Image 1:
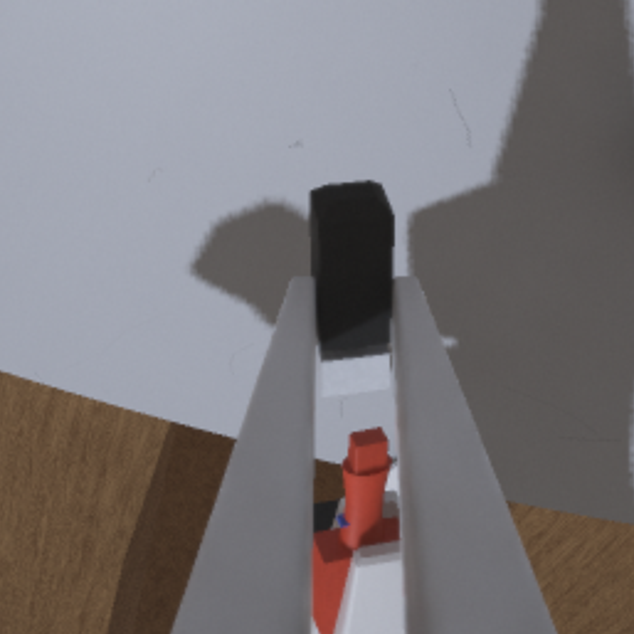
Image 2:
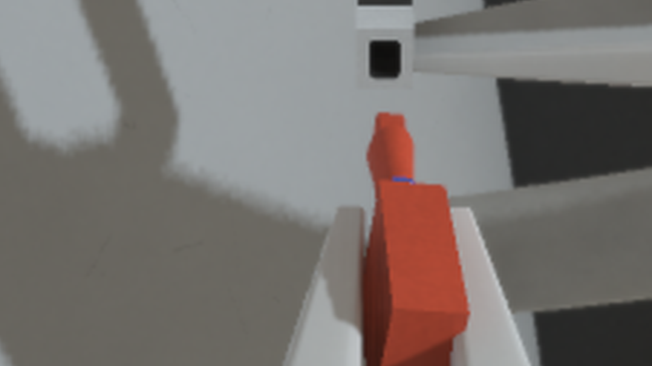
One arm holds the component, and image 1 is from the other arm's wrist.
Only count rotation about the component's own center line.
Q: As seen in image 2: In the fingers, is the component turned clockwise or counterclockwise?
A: clockwise
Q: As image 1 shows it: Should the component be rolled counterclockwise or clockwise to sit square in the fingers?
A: clockwise
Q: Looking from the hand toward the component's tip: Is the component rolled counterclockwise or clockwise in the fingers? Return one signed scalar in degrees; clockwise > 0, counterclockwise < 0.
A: +8.4
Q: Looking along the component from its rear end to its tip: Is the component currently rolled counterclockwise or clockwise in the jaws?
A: clockwise
